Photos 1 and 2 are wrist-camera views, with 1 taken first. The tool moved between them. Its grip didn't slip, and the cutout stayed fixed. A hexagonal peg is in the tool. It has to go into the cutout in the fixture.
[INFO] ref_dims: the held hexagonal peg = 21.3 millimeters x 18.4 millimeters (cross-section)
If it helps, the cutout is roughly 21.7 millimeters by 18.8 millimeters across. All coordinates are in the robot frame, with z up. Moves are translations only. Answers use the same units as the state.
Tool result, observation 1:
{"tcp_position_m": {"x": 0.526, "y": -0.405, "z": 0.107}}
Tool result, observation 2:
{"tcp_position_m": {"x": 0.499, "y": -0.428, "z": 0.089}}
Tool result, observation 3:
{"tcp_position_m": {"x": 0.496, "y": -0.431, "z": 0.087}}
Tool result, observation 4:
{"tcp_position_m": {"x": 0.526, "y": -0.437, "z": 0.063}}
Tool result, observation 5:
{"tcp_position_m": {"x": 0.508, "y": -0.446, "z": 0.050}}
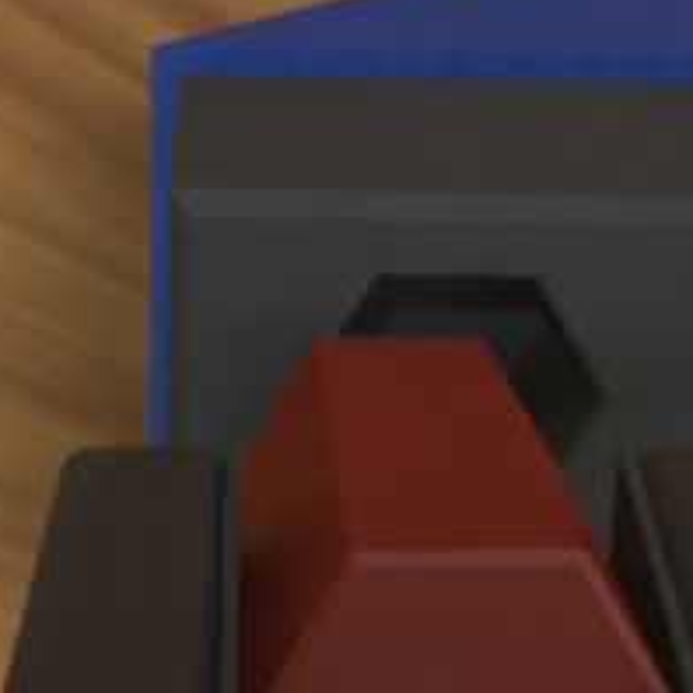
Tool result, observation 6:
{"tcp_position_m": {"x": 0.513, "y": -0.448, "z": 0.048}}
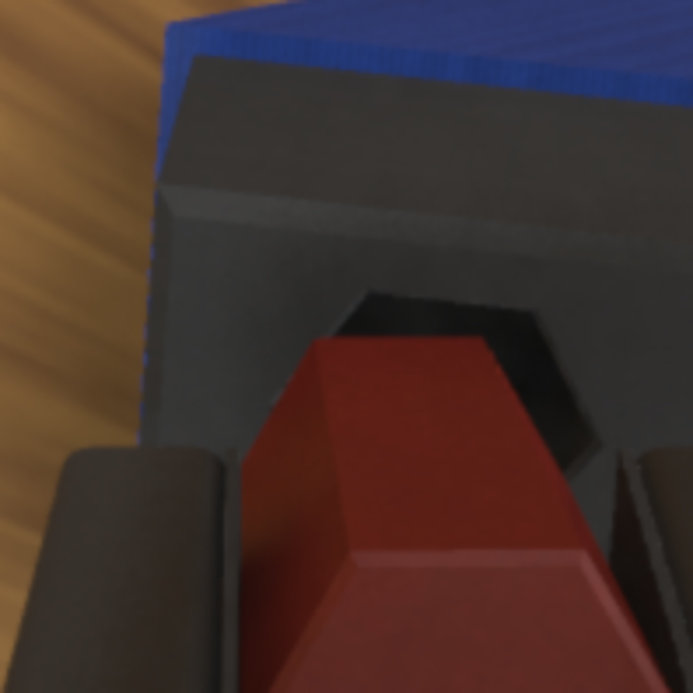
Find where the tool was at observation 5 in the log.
{"x": 0.508, "y": -0.446, "z": 0.050}
